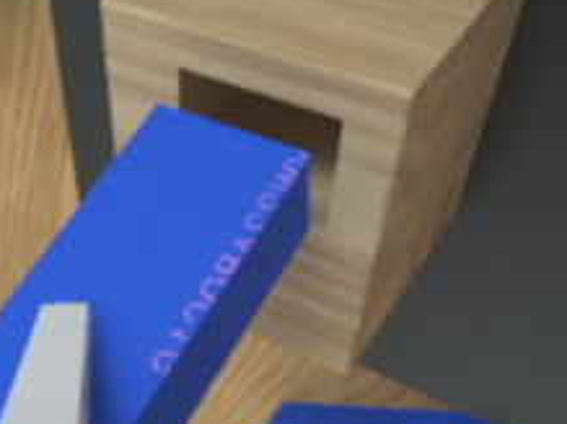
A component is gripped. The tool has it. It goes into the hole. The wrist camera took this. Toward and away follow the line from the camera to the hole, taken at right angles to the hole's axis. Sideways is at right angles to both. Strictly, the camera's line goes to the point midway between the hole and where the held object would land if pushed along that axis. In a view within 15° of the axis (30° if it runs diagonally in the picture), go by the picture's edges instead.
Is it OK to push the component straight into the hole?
No. Swing the component's back end 8° left and 10° to the near side, pivoting on its tip. Then guide it straight in.
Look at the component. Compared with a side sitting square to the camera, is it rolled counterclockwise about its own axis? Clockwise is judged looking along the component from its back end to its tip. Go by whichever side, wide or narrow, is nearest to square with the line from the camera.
yes
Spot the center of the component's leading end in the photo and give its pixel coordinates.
(236, 165)
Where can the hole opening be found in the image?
(253, 147)
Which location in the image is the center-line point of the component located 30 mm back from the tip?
(112, 345)
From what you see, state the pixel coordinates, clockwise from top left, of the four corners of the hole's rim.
(178, 66), (343, 120), (326, 226), (180, 170)
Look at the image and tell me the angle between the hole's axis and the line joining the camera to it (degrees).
44°
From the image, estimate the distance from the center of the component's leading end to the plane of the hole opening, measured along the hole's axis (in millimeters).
4.5 mm
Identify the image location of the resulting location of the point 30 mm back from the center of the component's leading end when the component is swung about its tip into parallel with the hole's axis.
(99, 308)
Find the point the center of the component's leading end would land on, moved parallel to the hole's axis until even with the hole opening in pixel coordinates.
(253, 147)
